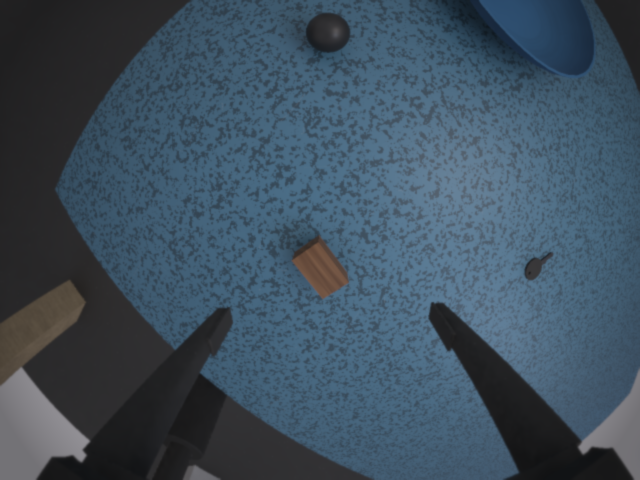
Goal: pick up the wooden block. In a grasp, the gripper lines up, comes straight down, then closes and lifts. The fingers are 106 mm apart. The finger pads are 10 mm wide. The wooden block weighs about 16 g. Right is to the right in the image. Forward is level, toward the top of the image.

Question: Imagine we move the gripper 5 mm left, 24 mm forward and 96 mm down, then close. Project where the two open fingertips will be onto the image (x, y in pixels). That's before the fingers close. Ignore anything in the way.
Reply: (260, 229) and (387, 225)

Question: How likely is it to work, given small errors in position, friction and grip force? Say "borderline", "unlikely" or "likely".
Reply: unlikely
